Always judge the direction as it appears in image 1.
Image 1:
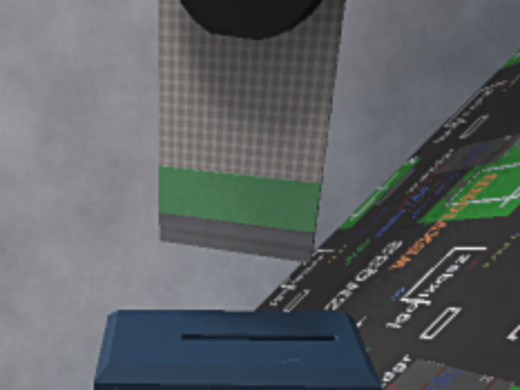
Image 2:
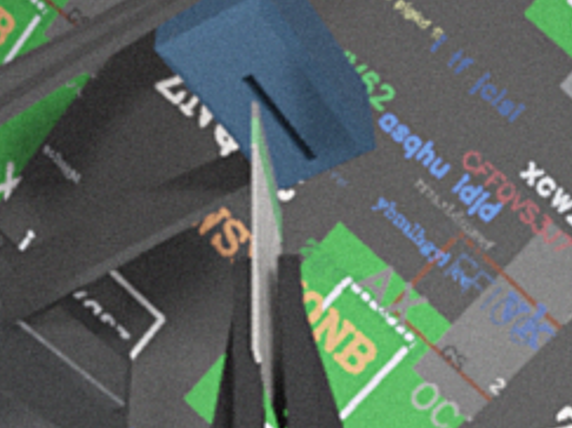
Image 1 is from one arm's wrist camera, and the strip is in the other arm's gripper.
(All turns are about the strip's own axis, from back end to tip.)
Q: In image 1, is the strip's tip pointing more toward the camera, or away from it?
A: away

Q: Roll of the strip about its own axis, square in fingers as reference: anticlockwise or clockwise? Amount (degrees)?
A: anticlockwise, 7.8°
